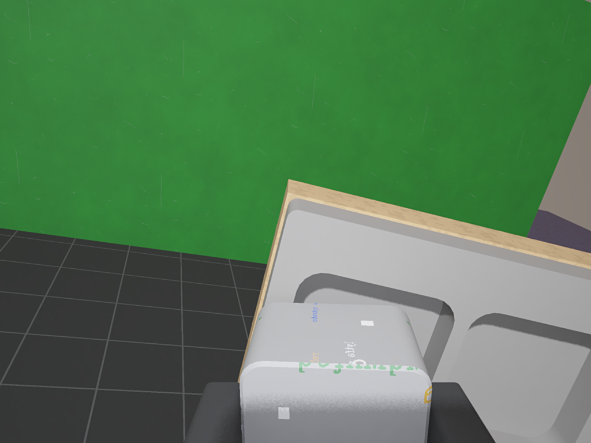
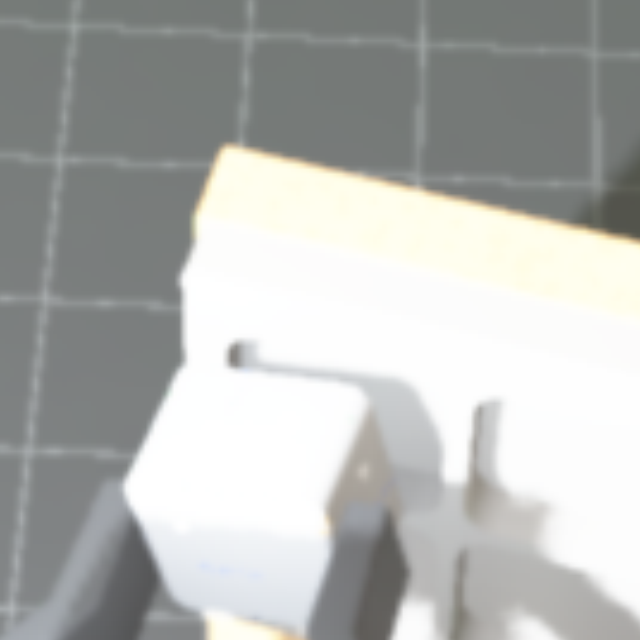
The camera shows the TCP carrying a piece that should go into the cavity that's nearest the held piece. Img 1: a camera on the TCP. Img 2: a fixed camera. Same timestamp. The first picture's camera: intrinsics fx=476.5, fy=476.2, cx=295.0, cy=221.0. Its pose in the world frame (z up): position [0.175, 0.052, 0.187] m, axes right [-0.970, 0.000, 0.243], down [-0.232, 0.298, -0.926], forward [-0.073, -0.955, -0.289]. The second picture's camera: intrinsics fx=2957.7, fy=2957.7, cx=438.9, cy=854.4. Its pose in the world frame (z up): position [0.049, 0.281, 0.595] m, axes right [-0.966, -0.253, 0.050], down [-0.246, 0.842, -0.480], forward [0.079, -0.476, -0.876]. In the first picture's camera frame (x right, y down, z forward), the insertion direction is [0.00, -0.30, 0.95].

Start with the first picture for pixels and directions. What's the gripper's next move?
Swing the piece's tail end 3 degrees right, pivoting on its leading end. Turn it 14 degrees clockwise, as seen from its tail end. Shift the piece 9 mm right. Then guide it straight in.
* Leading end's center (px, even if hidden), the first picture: (331, 369)
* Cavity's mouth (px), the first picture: (360, 356)
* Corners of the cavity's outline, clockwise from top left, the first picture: (302, 267), (462, 304), (410, 435), (264, 404)
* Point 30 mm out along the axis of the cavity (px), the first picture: (376, 430)
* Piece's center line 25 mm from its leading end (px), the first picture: (332, 430)
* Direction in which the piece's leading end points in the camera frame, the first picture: [0.06, -0.28, 0.96]
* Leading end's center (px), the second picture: (294, 443)
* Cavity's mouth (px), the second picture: (335, 427)
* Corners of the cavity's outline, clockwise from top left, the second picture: (223, 328), (452, 383), (440, 521), (226, 468)
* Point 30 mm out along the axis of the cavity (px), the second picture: (294, 546)
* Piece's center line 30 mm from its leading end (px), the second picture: (243, 558)
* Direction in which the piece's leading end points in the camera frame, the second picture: [0.31, -0.82, 0.47]
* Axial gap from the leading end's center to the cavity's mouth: 3 mm
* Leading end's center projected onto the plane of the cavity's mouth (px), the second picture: (298, 431)
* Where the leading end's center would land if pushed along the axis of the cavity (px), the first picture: (330, 362)
